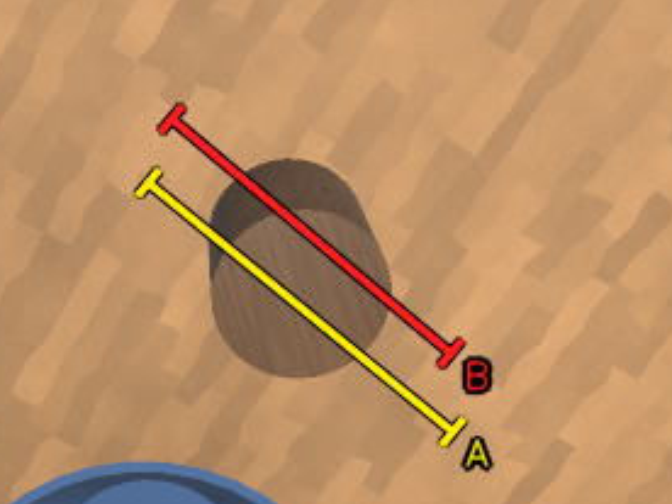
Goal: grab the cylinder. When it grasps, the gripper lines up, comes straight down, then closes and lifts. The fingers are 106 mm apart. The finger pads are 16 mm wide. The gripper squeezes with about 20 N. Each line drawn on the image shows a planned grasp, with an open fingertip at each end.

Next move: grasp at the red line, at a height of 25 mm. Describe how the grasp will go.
It's held firmly, and lifts cleanly.
